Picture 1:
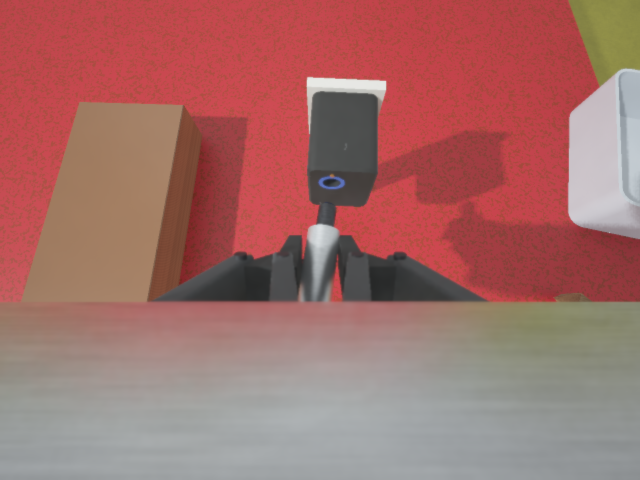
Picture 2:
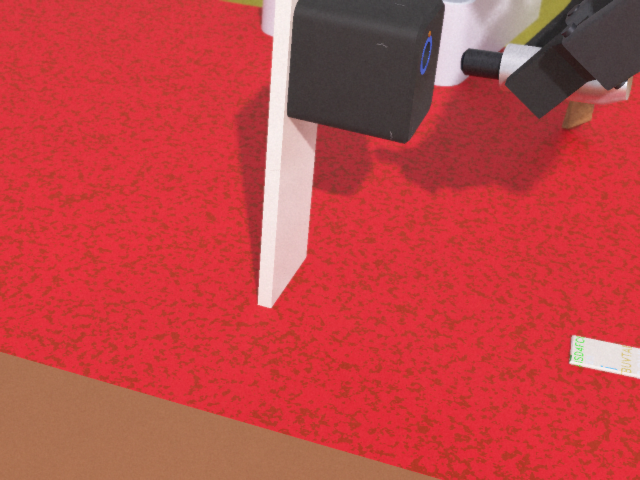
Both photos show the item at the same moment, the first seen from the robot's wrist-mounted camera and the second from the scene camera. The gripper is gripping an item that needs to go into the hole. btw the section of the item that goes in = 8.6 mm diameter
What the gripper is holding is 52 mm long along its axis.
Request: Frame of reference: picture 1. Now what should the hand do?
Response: Tilt the item's back end 5° right and 6° away from the camera, pivoting on its tip. Shift the item 1 mm right and 1 mm away from the camera. Then guide it straight in.
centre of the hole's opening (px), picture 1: [331, 182]
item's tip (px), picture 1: [328, 205]
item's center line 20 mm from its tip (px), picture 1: [322, 244]
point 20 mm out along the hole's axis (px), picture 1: [329, 221]
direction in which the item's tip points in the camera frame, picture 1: [0.14, -0.92, 0.36]
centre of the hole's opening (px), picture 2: [426, 55]
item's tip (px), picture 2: [463, 61]
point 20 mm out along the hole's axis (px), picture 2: [486, 67]
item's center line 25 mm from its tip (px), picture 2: [540, 71]
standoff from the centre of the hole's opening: 12 mm
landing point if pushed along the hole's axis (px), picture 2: [425, 53]
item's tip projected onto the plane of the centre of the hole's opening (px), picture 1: [329, 181]
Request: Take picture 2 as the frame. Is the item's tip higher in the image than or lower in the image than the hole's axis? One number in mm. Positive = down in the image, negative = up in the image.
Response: -1
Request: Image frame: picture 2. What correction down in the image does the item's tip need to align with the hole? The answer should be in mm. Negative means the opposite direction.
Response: 1
